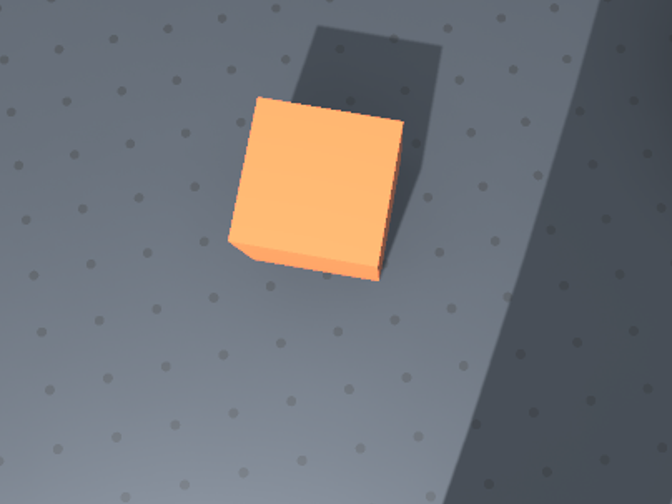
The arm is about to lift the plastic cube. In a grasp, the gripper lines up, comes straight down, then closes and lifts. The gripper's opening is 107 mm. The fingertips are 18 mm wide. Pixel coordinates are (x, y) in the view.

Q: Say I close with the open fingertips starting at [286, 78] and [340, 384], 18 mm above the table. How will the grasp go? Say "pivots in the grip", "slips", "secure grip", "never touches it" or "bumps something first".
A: secure grip
